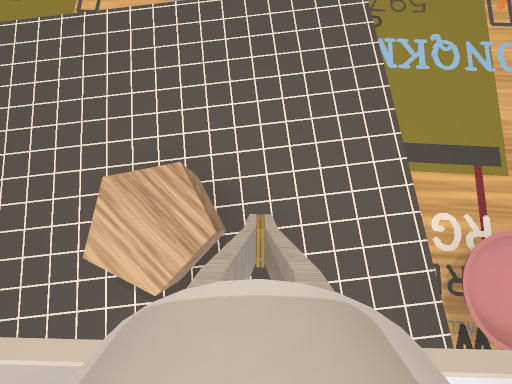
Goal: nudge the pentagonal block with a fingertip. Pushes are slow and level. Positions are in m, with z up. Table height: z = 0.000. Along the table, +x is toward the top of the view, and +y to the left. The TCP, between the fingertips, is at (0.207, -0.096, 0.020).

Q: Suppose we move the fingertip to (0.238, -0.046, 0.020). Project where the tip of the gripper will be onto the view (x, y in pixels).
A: (187, 183)

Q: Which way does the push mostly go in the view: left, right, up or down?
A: left

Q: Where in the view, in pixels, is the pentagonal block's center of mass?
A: (161, 223)

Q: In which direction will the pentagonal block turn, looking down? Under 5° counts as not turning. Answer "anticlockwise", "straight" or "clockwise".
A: anticlockwise

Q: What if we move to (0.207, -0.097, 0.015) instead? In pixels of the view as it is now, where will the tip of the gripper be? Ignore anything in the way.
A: (261, 230)

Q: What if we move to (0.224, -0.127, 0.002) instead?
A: (302, 206)
